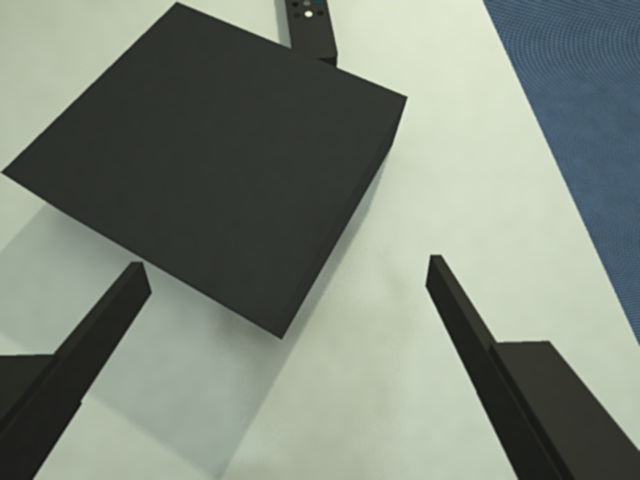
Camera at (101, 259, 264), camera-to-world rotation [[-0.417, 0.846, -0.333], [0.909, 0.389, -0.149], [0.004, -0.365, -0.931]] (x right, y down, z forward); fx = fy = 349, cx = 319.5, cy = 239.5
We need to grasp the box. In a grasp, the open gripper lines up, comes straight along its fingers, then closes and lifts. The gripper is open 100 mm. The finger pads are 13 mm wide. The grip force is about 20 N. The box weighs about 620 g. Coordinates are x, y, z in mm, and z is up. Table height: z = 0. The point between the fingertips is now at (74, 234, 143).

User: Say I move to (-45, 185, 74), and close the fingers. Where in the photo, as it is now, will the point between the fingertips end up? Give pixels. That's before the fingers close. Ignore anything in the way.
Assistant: (309, 117)

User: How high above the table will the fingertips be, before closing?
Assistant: 74 mm

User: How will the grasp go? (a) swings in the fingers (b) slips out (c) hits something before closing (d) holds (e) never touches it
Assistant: e

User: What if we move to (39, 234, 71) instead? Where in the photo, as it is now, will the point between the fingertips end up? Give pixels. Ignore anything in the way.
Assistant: (324, 254)
